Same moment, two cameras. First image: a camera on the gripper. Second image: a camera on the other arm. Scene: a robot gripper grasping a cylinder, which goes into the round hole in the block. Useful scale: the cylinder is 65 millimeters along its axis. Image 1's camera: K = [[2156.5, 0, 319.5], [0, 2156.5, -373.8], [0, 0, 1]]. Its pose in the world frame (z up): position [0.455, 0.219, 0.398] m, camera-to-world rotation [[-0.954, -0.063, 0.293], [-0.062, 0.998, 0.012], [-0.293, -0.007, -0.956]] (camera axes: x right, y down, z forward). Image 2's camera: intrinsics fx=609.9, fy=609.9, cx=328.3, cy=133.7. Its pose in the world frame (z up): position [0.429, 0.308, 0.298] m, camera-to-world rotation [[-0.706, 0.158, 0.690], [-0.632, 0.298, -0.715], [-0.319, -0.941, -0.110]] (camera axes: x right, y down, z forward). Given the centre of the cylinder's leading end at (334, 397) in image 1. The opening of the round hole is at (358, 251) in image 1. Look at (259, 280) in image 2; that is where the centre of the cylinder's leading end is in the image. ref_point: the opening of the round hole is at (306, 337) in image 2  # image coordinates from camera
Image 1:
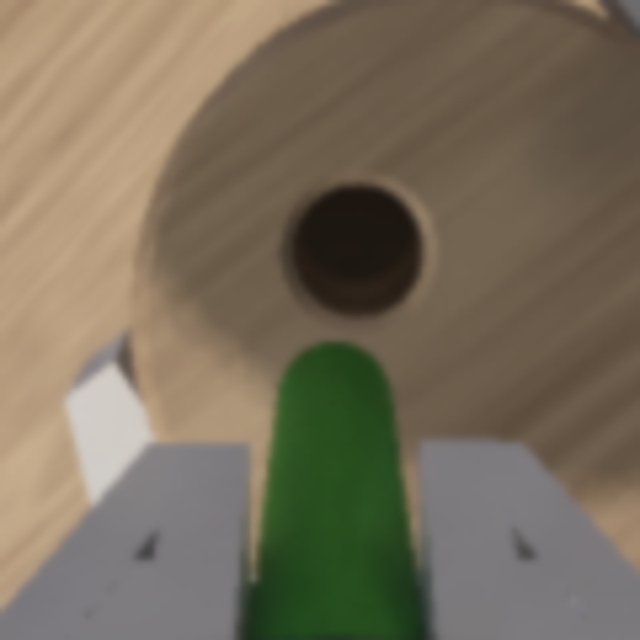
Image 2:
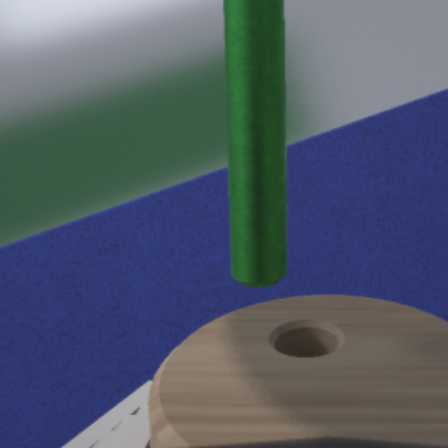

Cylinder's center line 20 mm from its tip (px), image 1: (334, 475)
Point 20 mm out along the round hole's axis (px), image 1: (363, 297)
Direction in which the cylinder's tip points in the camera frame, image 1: [0.01, 0.16, 0.99]
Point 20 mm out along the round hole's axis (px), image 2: (305, 189)
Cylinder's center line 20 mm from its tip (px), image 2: (256, 116)
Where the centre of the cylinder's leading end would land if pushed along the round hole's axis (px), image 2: (261, 356)
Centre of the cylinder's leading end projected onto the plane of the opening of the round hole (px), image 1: (334, 367)
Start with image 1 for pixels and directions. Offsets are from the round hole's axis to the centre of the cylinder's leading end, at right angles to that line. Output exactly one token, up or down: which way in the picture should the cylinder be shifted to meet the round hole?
up
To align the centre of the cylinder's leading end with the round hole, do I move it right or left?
Right
